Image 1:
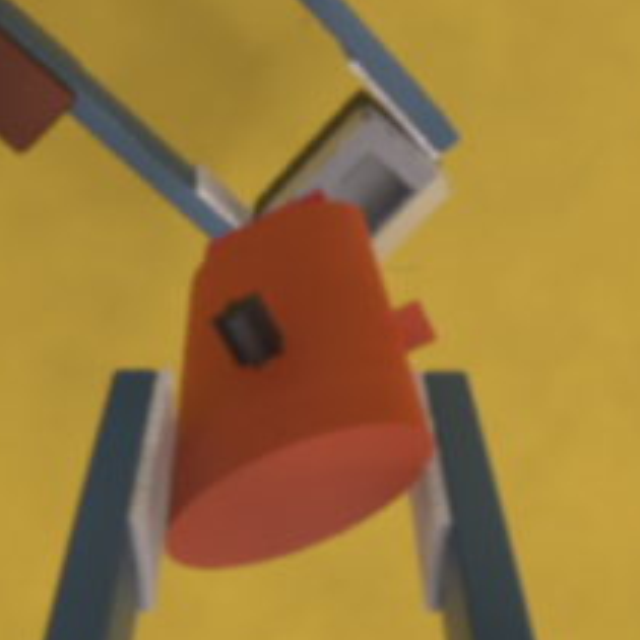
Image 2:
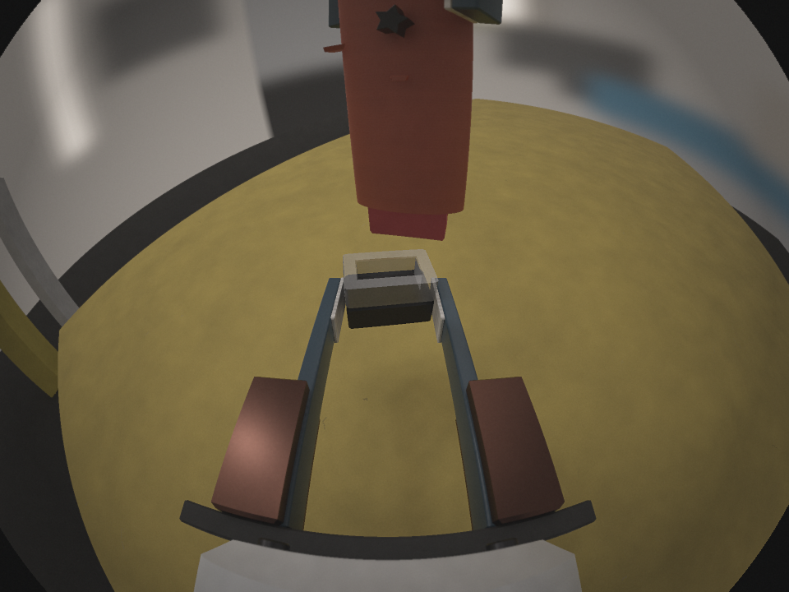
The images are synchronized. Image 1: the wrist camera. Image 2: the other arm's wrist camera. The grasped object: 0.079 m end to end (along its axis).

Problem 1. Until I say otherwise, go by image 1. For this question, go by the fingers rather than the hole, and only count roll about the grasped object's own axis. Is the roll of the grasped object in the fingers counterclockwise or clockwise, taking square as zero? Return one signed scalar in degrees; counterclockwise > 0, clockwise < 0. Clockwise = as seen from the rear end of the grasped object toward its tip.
+27
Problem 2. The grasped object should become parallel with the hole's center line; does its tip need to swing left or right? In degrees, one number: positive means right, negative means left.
+3
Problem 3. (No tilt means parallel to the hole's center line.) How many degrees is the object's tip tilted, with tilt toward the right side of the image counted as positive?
-3°
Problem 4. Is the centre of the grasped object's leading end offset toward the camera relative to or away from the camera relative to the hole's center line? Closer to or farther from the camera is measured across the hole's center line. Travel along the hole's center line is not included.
Toward
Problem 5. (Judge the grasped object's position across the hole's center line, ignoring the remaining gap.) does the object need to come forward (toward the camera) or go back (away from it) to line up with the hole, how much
back, 8.3 mm
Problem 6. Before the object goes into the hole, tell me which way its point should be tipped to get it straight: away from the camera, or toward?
Toward
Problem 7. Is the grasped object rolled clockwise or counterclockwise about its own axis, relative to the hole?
Clockwise
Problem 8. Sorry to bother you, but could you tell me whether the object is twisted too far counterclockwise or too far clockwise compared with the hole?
Clockwise
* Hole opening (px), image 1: [349, 217]
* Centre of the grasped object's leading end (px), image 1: [274, 234]
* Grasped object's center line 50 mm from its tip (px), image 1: [285, 371]
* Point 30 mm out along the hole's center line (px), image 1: [357, 285]
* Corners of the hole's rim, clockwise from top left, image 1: [370, 154], [414, 191], [329, 278], [285, 244]
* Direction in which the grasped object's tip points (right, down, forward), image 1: [-0.06, -0.52, 0.85]
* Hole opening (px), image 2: [388, 267]
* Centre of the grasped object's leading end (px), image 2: [409, 229]
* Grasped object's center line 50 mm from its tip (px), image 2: [405, 53]
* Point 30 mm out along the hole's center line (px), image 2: [390, 197]
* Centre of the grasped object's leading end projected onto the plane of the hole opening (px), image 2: [404, 293]
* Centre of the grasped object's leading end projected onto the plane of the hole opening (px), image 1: [276, 181]
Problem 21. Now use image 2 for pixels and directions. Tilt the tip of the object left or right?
Left
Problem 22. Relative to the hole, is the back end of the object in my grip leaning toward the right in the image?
No
